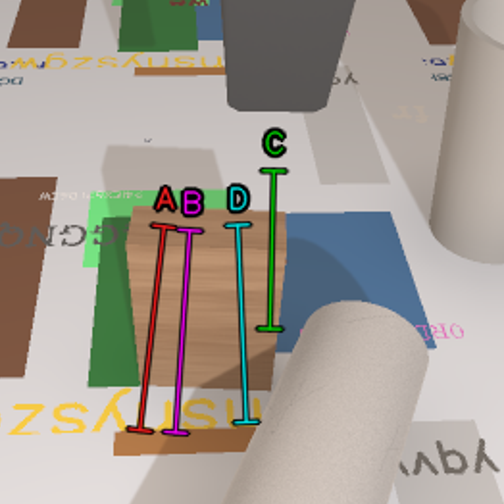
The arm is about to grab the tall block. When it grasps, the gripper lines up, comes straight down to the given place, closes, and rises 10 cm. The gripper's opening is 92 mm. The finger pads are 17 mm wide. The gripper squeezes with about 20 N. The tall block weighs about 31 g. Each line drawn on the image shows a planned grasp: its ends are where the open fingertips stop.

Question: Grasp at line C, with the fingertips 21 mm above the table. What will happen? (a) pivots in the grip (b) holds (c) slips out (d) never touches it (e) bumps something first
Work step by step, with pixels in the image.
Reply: Open fingertips: [269, 328] and [273, 170]
Way in: a finger hits the tall block at [252, 228].
Answer: e
